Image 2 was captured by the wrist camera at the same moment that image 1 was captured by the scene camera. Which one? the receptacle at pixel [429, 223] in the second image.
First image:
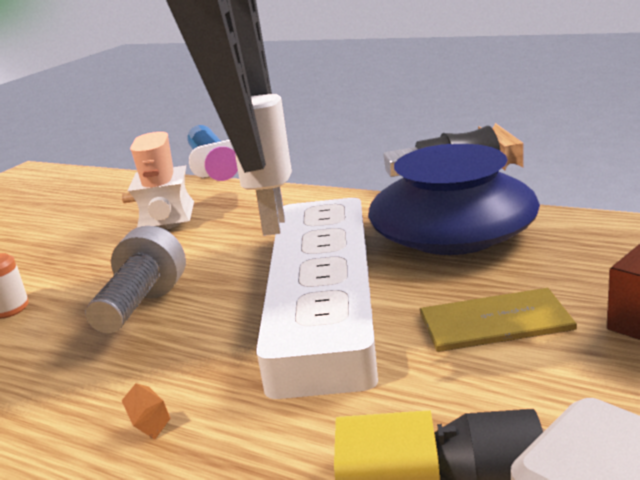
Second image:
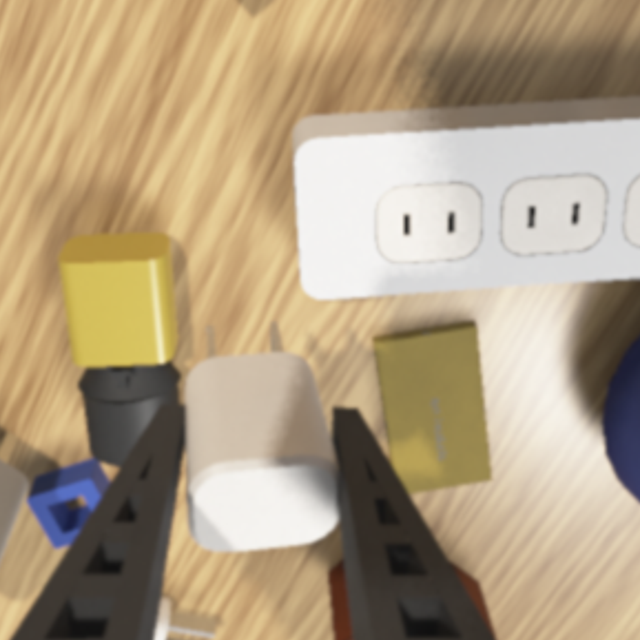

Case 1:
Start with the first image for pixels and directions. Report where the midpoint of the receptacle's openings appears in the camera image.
x=322, y=307
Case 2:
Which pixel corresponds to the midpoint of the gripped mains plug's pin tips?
x=274, y=228
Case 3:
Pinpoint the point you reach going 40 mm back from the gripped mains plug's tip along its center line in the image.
x=257, y=119
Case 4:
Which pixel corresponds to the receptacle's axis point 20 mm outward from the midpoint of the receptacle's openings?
x=316, y=269
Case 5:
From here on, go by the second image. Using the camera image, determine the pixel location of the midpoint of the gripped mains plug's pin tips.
x=242, y=336
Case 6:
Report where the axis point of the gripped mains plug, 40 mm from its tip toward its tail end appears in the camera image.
x=261, y=477
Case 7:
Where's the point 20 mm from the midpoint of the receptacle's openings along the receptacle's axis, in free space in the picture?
x=444, y=256
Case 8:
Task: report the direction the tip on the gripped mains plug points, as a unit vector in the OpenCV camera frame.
[-0.15, -0.32, 0.93]
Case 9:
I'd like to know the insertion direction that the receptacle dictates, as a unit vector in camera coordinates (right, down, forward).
[-0.05, -0.34, 0.94]
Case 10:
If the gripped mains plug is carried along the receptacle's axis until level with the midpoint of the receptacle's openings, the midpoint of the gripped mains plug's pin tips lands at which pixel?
x=247, y=206
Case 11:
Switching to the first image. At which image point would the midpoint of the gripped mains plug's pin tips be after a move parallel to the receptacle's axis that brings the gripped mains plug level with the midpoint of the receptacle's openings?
x=298, y=375
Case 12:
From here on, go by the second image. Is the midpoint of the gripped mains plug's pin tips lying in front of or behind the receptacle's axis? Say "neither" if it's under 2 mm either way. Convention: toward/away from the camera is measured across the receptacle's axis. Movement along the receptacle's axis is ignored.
In front
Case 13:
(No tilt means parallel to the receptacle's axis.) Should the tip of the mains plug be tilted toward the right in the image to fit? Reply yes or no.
yes
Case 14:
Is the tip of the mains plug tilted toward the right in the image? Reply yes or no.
no
